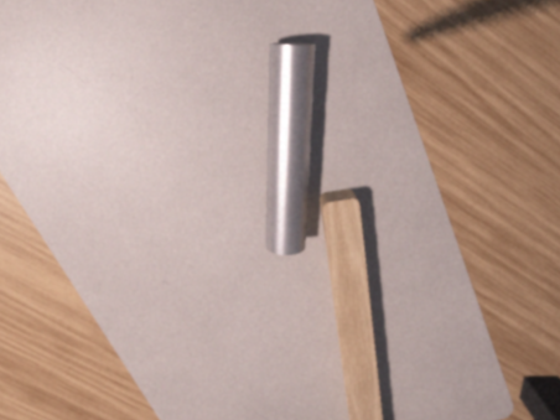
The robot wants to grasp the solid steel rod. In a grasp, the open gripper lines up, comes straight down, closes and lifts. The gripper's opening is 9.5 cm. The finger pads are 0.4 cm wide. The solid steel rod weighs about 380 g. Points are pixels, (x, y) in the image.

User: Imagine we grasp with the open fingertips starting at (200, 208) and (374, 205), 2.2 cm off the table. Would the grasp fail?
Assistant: Yes
